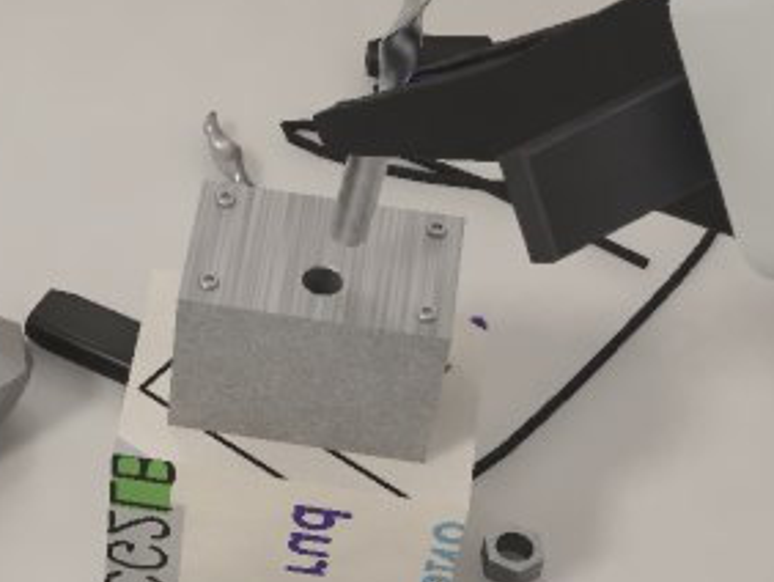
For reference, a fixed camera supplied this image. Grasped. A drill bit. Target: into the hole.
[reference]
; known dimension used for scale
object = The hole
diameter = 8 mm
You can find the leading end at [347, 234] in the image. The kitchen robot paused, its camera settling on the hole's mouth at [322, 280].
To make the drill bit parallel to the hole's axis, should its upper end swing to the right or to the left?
Left
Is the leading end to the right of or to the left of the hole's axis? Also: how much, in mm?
3 mm right
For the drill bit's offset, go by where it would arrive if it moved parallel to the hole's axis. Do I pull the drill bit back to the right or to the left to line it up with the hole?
left
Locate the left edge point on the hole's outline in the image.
[303, 277]
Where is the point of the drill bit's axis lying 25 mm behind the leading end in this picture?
[373, 142]
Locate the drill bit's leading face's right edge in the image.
[362, 237]
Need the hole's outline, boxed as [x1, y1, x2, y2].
[302, 266, 342, 294]
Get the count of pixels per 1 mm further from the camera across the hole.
3.5
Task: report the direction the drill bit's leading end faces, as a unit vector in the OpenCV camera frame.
[-0.12, 0.56, 0.82]
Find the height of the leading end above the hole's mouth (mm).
13
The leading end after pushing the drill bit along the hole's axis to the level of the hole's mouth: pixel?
[339, 283]
